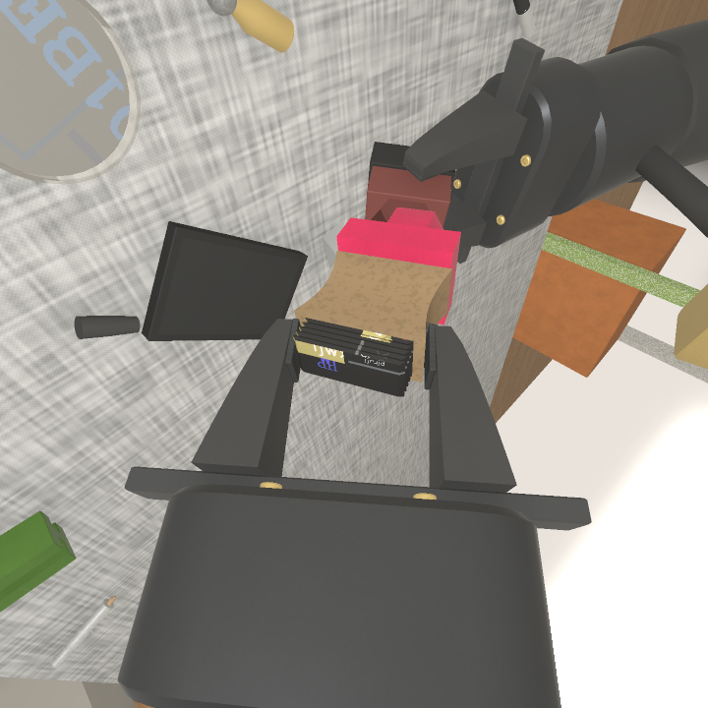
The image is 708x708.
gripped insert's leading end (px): (415, 237)
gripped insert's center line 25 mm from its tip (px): (397, 272)
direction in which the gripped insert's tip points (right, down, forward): [0.37, -0.70, 0.61]
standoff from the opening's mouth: 1.9 cm
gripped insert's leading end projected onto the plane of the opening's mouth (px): (418, 208)
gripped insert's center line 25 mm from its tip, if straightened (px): (410, 282)
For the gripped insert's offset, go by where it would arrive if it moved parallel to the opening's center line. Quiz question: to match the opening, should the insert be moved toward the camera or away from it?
Away from it
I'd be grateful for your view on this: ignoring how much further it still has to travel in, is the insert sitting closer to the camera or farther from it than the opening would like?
closer
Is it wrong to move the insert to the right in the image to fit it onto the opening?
Yes
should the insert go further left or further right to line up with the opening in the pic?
further left
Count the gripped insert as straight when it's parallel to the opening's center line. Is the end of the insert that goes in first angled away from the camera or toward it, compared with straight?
away
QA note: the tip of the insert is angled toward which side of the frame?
Right
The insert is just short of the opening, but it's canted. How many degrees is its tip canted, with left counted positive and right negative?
-12°
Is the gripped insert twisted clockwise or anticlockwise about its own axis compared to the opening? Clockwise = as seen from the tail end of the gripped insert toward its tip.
anticlockwise
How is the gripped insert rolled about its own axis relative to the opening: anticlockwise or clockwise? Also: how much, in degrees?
anticlockwise, 9°
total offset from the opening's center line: 1.2 cm
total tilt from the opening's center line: 15°
